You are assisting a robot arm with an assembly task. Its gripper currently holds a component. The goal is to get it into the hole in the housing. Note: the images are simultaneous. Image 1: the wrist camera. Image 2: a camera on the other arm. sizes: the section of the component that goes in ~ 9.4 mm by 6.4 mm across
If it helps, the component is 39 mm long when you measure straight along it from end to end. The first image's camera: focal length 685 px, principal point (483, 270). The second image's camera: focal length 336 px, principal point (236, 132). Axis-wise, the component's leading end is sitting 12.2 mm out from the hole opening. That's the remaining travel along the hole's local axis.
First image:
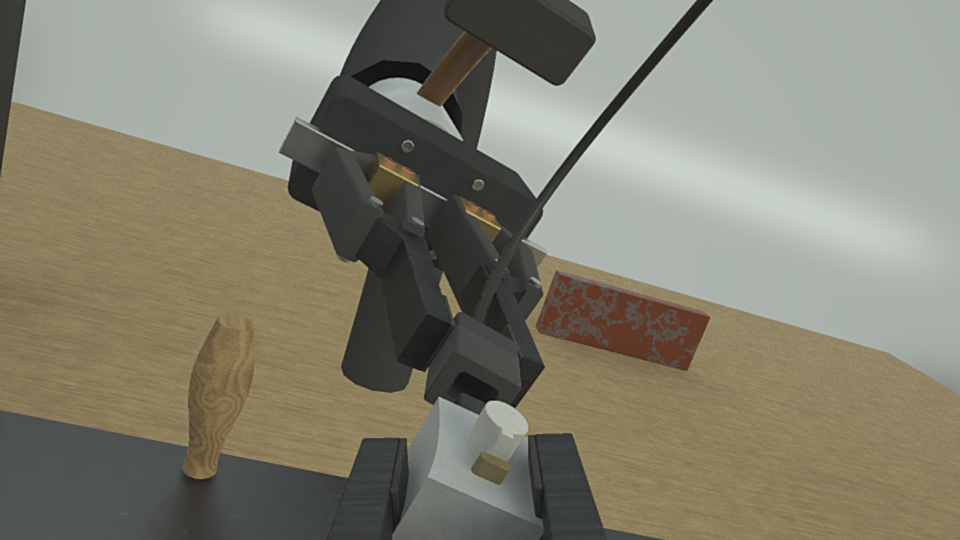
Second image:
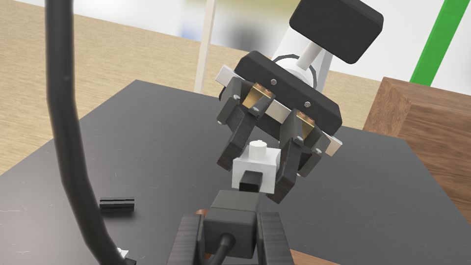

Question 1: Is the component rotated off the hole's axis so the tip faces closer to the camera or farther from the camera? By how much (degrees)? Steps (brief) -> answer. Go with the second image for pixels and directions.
Tip at (248, 189)
30 mm back along its center line: (258, 165)
If it were straight, that would be at (258, 163)
The difference has a component of 1.3 px farther from the camera
At about 1.63 px/mm, that's 1.3 / 1.63 = 0.8 mm
Its back end leans asin(0.8 / 30) = 2° that way, so its tip points closer to the camera
Answer: 2 deg closer
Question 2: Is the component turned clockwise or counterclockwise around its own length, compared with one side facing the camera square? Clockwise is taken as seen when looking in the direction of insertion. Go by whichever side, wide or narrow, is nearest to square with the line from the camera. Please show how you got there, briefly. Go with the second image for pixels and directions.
Across its tip, its midline runs from (239, 187) to (257, 190)
Square to the camera, that would run from (239, 185) to (257, 192)
So it's rolled about 17° clockwise
Answer: clockwise
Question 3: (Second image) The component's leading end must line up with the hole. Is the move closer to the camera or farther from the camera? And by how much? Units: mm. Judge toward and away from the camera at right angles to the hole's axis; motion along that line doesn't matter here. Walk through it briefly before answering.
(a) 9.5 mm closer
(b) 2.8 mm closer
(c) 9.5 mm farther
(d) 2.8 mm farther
The second image: tip at (248, 189), hole at (240, 206)
The first image: tip at (472, 410), hole at (472, 393)
Let g be the gap along the axis, d the offset away from the second image's camera, and s the offset to the right in the second image
s ≈ 0.3 mm
In the second image it looks 9.0 mm out along the axis: 0.54 g - 0.84 d = 9.0
In the first image it looks 3.7 mm out along the axis: 0.5 g + 0.85 d - 0.15 s = 3.7
Solving: g = 12.3 mm, d = -2.8 mm
Answer: d
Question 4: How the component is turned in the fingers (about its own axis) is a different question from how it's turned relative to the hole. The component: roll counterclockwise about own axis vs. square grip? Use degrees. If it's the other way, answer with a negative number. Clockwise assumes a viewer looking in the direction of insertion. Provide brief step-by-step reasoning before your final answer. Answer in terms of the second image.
Across its tip, its midline runs from (239, 187) to (257, 190)
Square in the fingers, that would run from (240, 183) to (256, 194)
So it's rolled about 29° clockwise
Answer: -29
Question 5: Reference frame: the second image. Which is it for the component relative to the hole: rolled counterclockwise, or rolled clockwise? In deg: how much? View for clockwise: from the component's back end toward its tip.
4 deg counterclockwise
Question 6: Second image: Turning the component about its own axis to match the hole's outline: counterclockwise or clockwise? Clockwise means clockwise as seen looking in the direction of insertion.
clockwise
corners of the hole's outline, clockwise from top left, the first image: (461, 371), (499, 392), (482, 415), (445, 395)
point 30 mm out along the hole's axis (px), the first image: (470, 469)
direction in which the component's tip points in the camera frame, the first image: [0.01, -0.36, 0.93]
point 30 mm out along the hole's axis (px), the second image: (252, 177)
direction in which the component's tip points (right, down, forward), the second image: [-0.21, 0.29, -0.93]
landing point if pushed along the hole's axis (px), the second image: (243, 202)
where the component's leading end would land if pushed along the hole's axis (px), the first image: (473, 383)
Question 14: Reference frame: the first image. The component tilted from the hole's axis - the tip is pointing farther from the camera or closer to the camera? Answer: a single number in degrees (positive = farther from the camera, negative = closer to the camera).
-1
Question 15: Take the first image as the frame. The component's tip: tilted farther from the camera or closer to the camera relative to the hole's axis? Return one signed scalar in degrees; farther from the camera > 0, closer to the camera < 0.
-1
